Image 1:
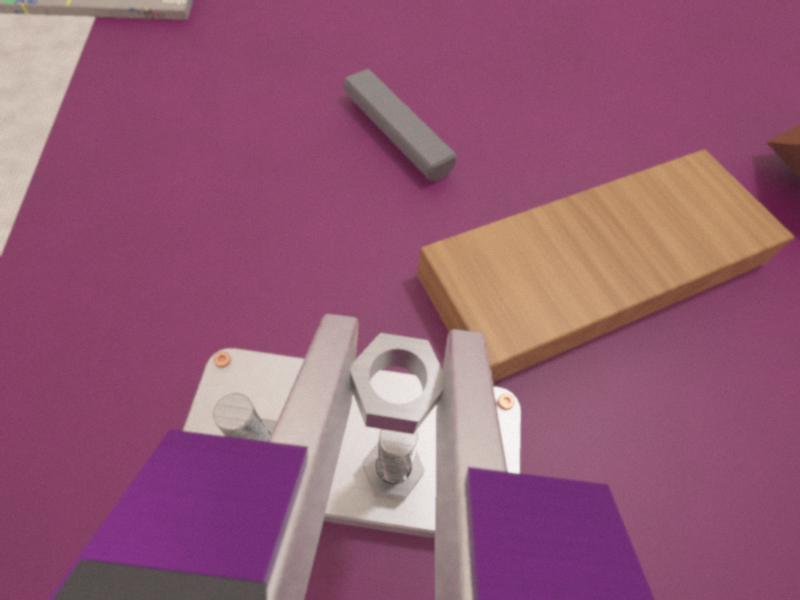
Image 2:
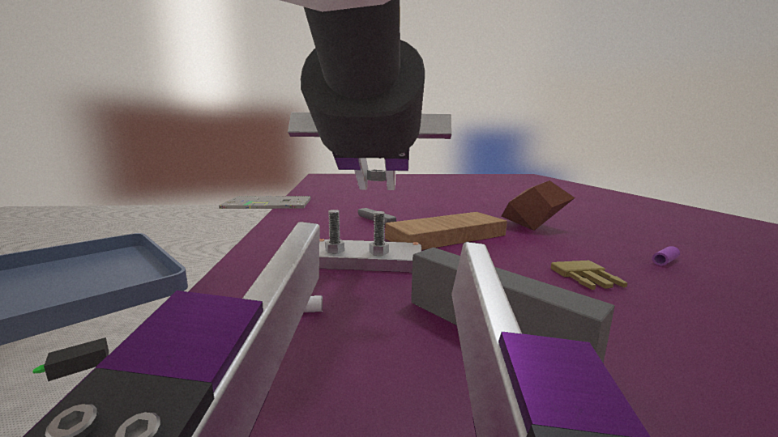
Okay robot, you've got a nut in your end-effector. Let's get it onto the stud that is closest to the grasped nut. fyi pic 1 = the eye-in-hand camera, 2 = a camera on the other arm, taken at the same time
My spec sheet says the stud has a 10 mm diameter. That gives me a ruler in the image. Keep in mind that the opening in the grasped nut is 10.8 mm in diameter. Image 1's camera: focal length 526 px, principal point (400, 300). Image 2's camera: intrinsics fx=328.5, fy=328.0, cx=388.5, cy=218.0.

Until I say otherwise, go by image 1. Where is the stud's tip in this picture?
(398, 436)

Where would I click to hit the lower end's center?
(395, 391)

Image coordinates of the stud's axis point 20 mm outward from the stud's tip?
(403, 409)

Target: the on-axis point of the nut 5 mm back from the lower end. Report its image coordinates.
(397, 382)

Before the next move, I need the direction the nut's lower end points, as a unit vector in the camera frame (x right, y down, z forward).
[-0.08, 0.51, 0.86]

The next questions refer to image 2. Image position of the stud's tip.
(379, 212)

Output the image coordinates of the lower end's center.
(377, 180)

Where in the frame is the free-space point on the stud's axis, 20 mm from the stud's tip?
(379, 190)

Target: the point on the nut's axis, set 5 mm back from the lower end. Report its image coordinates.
(377, 174)

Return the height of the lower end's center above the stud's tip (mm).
29.1 mm

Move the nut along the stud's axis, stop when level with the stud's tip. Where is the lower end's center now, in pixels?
(376, 212)

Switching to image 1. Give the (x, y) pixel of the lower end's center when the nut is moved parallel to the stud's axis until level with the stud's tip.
(390, 434)

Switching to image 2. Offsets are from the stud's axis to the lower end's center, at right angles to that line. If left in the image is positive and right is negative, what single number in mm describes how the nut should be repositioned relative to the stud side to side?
-2.2 mm

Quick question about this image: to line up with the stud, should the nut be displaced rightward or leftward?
It should be displaced rightward.
